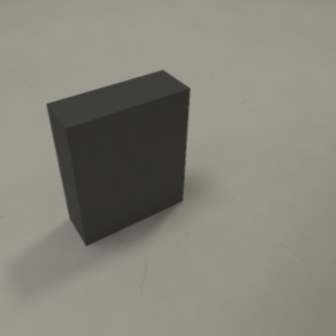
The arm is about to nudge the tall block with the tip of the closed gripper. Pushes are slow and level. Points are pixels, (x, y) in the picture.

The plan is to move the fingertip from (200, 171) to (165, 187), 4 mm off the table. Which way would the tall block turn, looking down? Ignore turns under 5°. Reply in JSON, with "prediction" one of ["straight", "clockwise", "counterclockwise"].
{"prediction": "straight"}
